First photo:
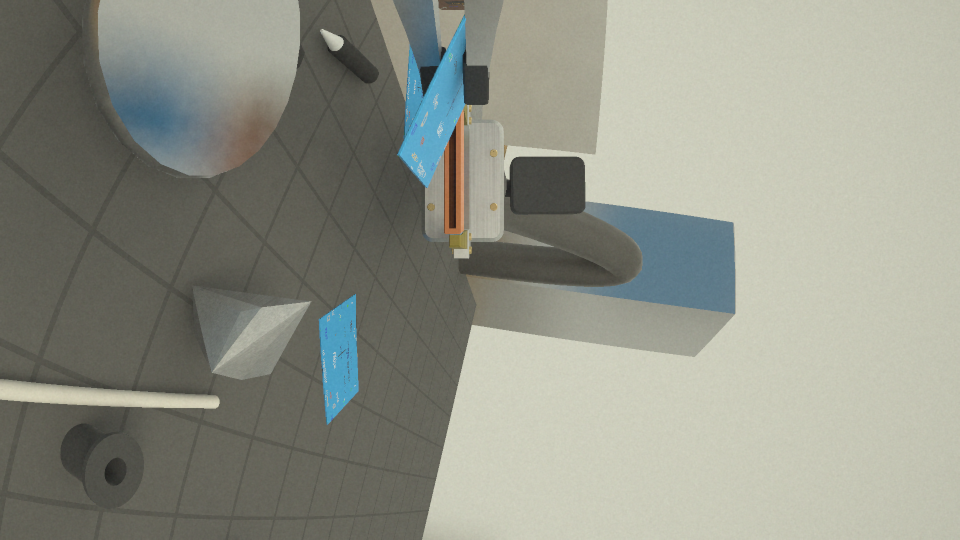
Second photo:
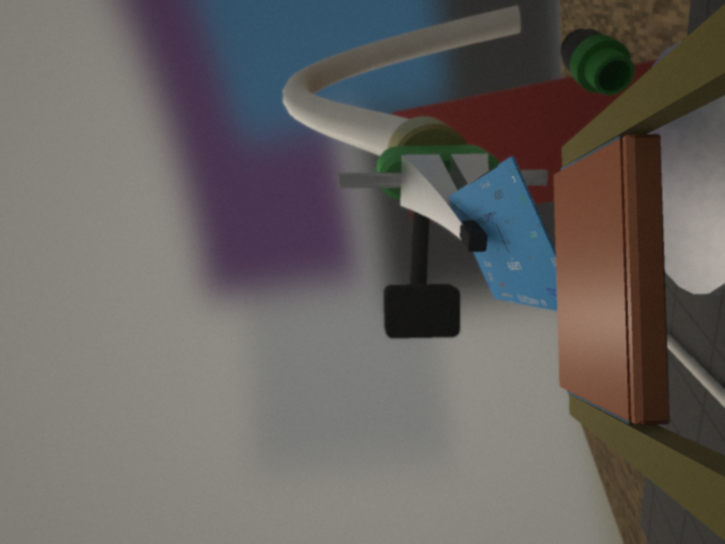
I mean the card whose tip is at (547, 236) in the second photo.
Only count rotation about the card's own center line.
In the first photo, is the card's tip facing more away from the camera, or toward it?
Away
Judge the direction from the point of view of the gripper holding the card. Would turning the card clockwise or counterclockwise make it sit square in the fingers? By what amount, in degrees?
Counterclockwise, 24°
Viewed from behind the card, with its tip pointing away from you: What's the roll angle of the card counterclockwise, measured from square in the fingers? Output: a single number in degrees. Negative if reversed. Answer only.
-24
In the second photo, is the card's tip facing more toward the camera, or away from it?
Toward
